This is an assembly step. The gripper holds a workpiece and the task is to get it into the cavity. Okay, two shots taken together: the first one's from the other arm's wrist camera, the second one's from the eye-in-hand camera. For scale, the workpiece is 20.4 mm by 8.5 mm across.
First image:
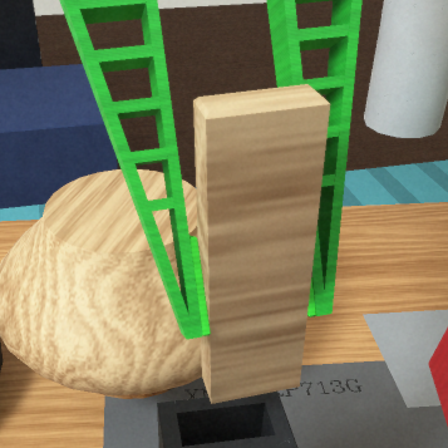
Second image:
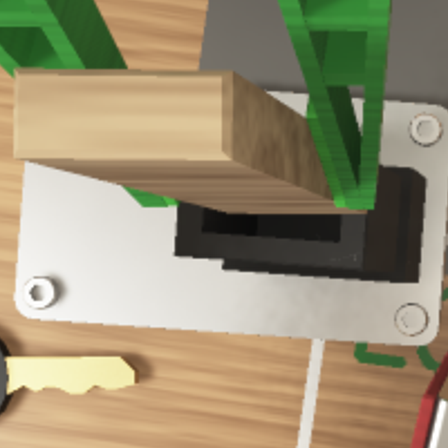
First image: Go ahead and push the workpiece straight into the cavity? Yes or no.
No. Tilt the workpiece's rear end 2 degrees to the right, pivoting on its tip. Twist it 4 degrees clockwise, as seen from its rear end. Shift the workpiece 5.0 mm to the left and 4.7 mm toward the viewer. Then slide it straight in.
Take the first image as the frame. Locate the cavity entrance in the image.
(225, 423)
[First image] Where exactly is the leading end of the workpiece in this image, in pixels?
(250, 383)
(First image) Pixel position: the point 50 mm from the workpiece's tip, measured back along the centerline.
(257, 188)
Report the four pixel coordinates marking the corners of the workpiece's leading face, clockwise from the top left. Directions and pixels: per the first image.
(206, 380), (284, 365), (294, 387), (213, 403)
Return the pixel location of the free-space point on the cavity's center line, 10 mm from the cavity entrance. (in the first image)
(226, 394)
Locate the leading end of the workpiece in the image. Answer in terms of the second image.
(300, 186)
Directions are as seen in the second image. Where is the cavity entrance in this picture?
(273, 207)
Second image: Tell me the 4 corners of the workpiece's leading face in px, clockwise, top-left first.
(237, 162), (364, 163), (363, 209), (237, 208)
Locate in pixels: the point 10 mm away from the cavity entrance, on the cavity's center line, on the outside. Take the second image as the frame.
(256, 203)
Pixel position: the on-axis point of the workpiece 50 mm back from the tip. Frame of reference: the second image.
(182, 138)
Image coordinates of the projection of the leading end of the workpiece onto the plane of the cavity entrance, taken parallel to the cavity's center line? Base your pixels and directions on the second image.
(313, 190)
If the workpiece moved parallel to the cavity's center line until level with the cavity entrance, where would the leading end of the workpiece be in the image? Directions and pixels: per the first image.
(247, 410)
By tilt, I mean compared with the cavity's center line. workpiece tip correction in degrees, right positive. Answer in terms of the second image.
-2
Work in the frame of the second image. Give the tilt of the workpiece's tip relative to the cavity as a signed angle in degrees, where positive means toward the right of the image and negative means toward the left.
+2°
